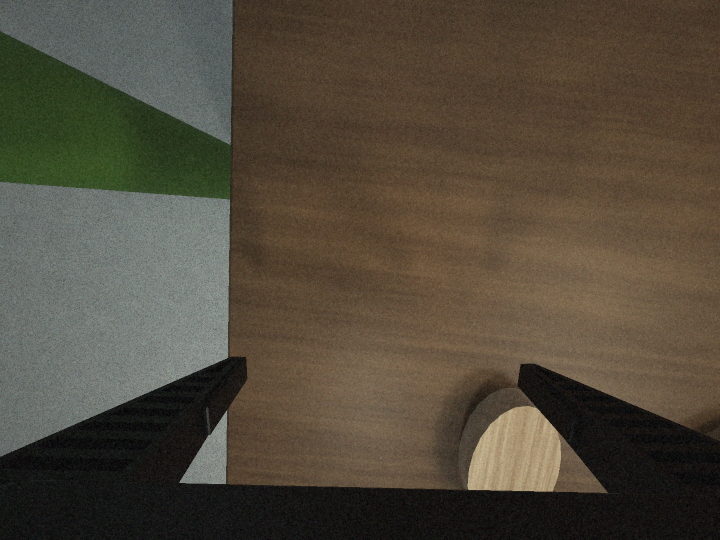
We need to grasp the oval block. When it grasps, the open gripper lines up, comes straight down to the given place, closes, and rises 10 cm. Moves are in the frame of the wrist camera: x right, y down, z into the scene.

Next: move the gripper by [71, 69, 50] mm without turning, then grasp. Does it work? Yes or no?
Yes

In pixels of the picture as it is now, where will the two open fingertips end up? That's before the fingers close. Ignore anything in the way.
[409, 461] and [595, 465]

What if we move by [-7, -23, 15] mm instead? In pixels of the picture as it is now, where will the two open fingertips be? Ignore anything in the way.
[243, 302] and [483, 308]
